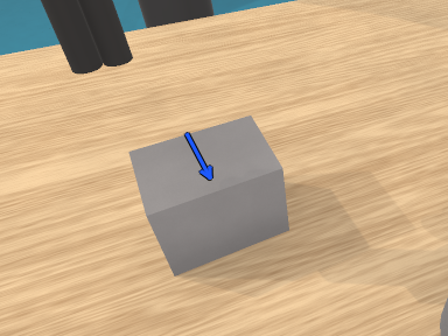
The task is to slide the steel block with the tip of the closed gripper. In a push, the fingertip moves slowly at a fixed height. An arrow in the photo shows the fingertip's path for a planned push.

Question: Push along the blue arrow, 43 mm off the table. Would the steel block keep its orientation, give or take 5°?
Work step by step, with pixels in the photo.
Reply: The push goes from (187, 134) to (210, 177).
In the photo, it goes mostly down.
The center of mass is at (213, 193). Projected to the push's height, it's at (209, 178).
The push's line passes through the center of mass.
Pushing down, through the center of mass, slides it with almost no turn.
Answer: Yes.
